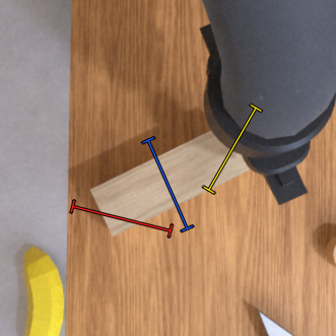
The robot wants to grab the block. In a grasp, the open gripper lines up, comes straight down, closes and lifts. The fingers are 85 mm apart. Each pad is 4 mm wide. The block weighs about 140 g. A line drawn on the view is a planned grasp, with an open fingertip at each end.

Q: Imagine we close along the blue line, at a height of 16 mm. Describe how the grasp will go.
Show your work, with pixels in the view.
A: Open fingertips: (148, 140) and (187, 228)
Way in: clear.
The fingers overlap it by 26 mm from their tips.
Width at the pads: 43 mm
Once gripped, the pads press on it head-on.
Weight: about 140 g
Center of mass: (169, 180), 4 mm horizontally from the middle of where it's gripped
The pads can hold that.
Answer: It's held firmly, and lifts cleanly.
